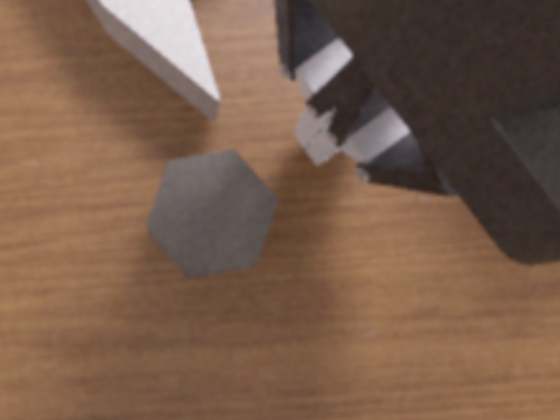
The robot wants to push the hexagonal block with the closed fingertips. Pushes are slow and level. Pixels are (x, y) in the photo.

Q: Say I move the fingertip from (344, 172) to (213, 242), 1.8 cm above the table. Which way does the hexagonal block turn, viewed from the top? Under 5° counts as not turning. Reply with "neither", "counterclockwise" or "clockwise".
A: clockwise
